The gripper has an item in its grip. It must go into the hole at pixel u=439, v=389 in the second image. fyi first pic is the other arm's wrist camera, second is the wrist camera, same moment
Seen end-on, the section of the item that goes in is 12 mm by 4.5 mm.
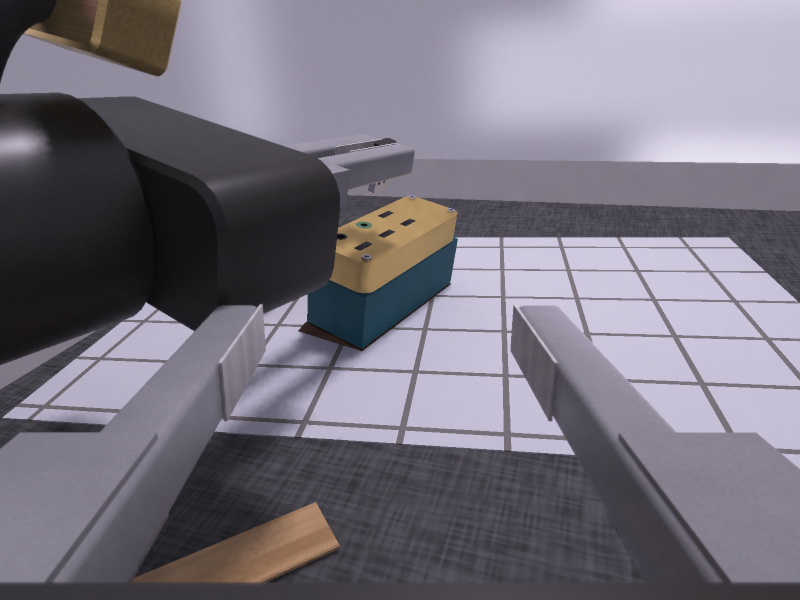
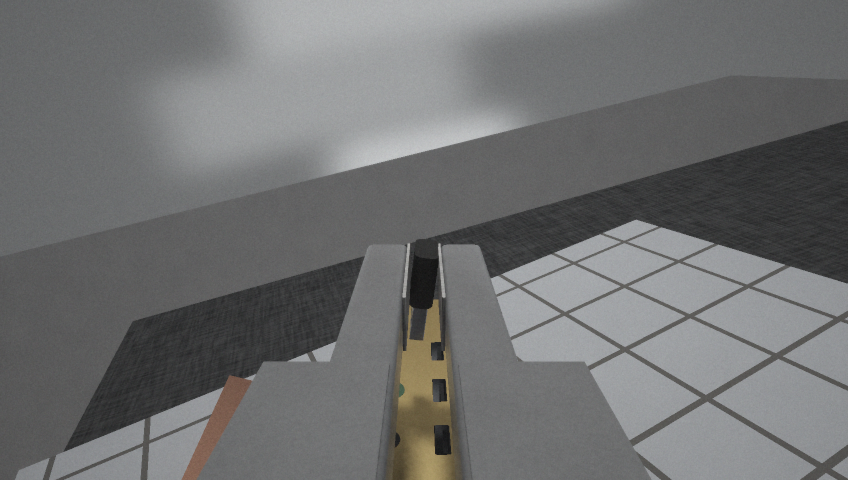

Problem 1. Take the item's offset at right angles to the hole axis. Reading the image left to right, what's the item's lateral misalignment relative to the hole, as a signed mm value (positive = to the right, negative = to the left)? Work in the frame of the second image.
-8 mm

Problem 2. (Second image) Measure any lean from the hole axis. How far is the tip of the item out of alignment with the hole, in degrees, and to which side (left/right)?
7 degrees, left

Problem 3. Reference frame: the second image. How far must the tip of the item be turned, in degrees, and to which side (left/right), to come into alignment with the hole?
7 degrees, right

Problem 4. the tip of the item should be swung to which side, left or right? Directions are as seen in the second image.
right

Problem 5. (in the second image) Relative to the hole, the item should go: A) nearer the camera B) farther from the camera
B

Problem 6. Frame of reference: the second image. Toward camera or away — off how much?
3 mm toward the camera.

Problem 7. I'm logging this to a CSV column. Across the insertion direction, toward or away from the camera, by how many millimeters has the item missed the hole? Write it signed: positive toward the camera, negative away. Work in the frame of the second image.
3
